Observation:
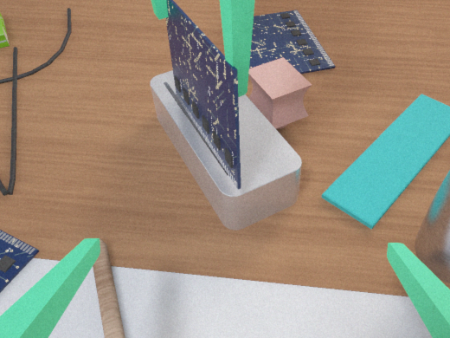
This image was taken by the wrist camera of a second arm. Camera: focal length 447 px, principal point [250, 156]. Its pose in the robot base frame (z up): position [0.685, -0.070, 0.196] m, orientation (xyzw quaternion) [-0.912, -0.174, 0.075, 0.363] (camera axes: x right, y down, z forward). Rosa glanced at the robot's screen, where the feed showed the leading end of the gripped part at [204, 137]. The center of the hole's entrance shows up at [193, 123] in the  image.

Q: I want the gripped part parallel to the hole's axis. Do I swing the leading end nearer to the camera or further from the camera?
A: further
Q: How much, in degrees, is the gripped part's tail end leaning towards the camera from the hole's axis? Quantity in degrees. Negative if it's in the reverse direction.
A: -5
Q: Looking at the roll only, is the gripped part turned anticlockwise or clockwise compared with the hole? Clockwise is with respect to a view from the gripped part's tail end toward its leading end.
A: clockwise
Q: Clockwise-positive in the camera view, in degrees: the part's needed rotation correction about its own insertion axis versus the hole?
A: -3°
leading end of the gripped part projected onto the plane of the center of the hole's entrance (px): [205, 142]
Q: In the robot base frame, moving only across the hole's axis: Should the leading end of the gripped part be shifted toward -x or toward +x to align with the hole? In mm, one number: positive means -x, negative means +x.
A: +12.6
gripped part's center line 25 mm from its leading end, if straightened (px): [200, 100]
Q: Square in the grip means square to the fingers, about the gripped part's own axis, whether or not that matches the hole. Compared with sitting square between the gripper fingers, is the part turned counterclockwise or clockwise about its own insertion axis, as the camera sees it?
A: Clockwise
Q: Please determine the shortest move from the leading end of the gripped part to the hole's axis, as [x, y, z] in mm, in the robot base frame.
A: [-12.6, 11.1, 0.0]
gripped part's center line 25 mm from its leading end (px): [200, 97]
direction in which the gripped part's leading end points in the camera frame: [0.01, 0.75, 0.66]
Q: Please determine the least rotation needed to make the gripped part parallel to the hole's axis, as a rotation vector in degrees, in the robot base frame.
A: [5, 2, 0]
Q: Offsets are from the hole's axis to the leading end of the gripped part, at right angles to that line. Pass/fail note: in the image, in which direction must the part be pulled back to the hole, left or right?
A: Left
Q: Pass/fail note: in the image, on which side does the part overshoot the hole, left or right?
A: Right
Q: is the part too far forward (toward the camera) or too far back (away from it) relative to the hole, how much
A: too far forward, 16.1 mm
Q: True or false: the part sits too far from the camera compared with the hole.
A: False
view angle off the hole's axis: 48 degrees
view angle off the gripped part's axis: 52 degrees
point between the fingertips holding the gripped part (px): [195, 51]
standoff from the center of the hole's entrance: 3.8 mm
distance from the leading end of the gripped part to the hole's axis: 16.8 mm
